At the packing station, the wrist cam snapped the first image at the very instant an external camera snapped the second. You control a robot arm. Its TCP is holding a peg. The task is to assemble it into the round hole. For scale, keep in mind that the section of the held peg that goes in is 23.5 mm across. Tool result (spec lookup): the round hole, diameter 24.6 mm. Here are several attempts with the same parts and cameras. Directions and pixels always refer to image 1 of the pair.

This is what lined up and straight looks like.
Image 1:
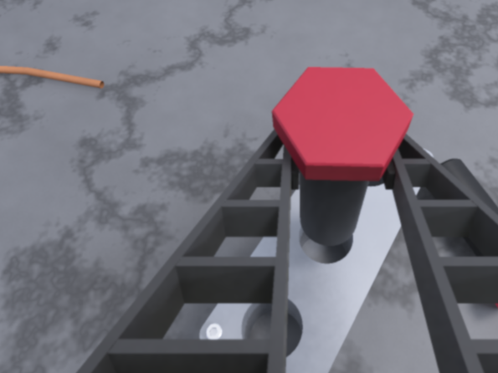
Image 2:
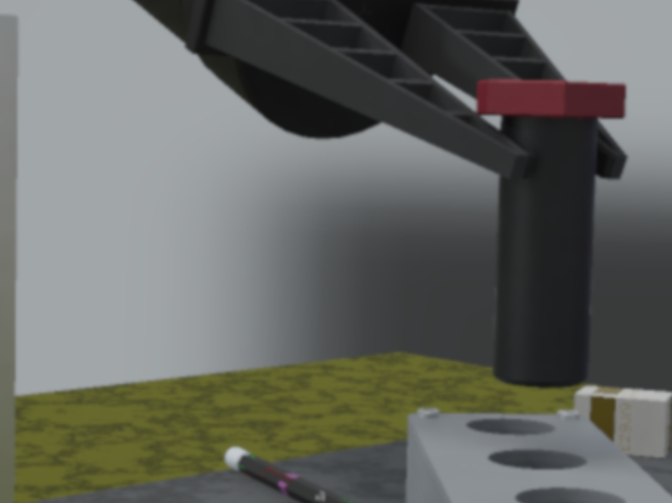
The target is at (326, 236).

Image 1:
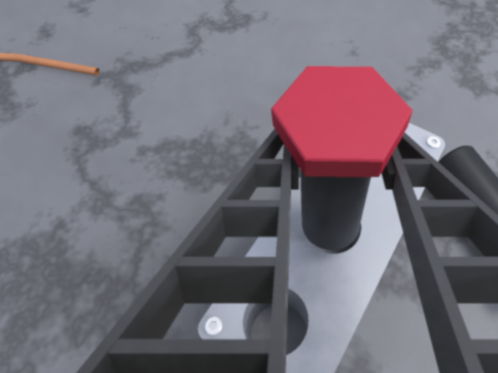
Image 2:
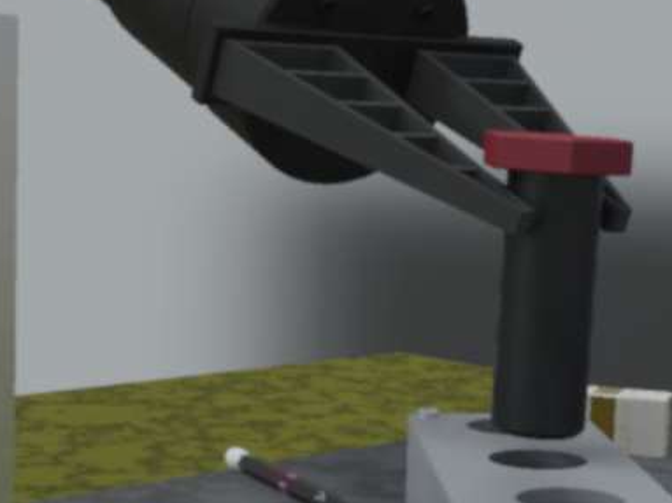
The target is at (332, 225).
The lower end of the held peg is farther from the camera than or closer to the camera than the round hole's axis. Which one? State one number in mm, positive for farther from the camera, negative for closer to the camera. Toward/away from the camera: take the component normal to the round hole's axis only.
-2.3
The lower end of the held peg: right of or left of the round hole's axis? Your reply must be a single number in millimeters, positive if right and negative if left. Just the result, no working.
-0.9
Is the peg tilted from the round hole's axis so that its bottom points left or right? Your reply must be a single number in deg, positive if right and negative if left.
1
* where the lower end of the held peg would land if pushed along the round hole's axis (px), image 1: (329, 229)

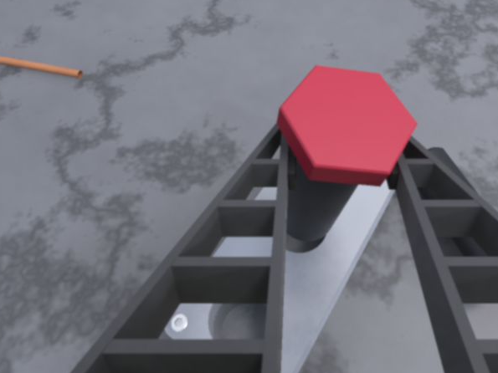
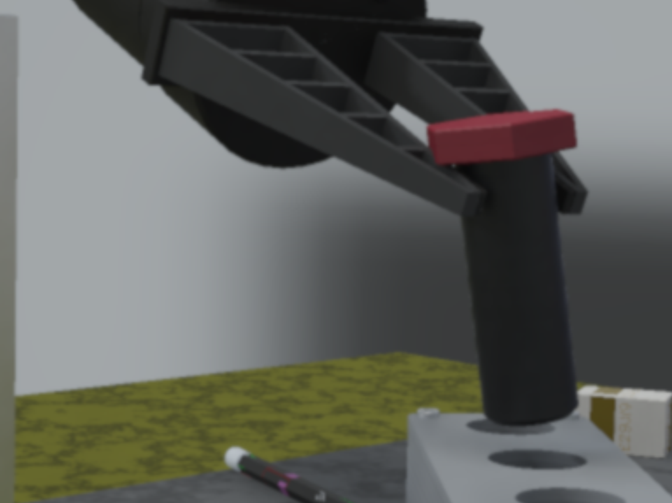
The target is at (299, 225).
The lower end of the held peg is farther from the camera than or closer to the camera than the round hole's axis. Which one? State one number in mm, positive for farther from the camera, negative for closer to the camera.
0.0
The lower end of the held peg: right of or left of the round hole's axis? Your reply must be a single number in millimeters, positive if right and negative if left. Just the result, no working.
2.4
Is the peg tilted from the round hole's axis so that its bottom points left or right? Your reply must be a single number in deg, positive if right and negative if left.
-9
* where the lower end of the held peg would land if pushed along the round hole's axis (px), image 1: (305, 225)

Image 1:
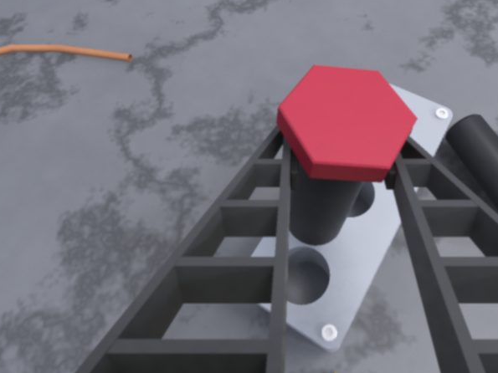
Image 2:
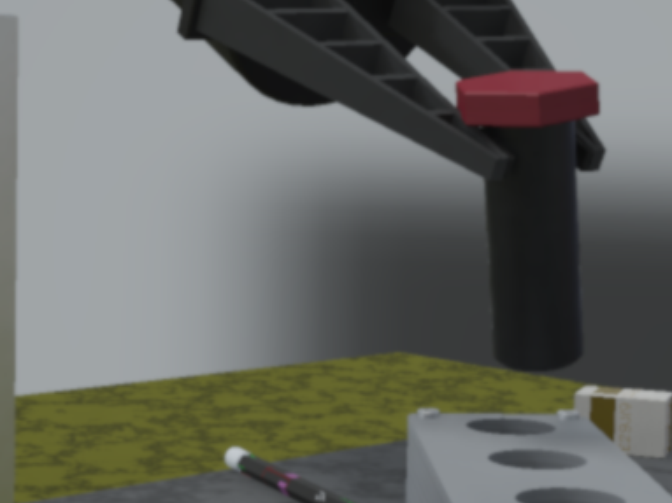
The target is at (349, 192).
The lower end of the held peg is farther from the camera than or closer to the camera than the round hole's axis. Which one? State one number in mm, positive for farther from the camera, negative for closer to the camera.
-19.7
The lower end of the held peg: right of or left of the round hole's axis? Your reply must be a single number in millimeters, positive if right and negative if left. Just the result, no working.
-15.9
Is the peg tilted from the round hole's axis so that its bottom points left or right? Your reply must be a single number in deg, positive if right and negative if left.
-10
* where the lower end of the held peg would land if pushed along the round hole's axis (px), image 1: (315, 233)

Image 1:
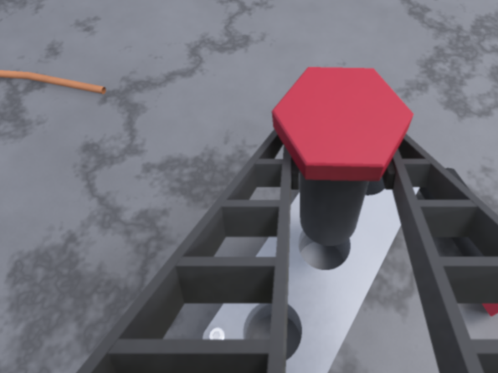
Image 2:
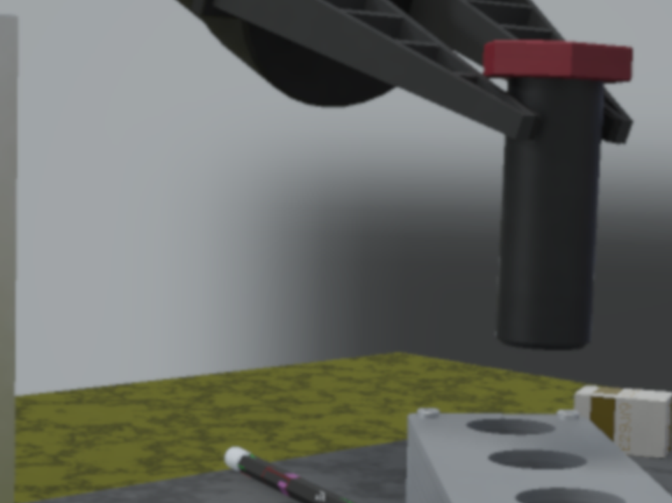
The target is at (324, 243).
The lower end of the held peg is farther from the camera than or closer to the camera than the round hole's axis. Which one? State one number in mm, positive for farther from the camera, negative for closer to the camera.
0.1
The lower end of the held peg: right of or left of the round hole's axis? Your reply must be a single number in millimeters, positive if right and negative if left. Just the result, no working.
-0.3
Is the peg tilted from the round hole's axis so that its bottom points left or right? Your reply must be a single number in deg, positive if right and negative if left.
1
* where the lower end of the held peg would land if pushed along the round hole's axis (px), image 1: (323, 243)

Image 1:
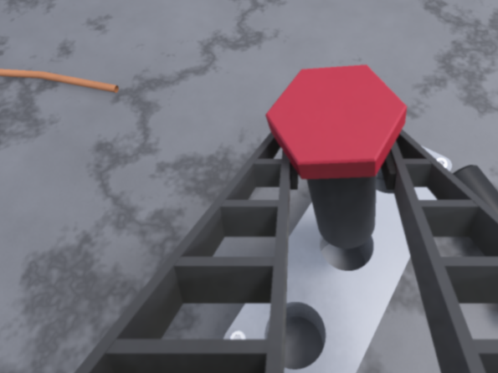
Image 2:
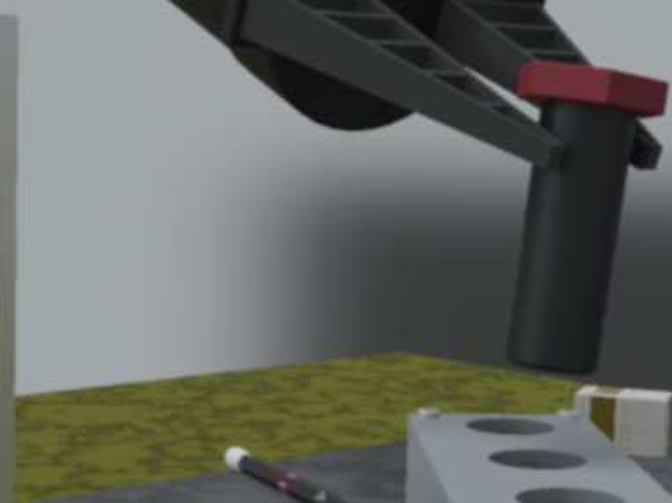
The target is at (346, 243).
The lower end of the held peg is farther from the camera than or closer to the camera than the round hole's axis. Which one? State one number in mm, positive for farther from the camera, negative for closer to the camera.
0.2
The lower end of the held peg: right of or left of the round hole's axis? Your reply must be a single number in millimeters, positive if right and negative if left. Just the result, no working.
-2.3
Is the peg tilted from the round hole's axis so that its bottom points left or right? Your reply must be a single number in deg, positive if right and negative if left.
8
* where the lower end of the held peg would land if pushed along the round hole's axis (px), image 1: (341, 241)
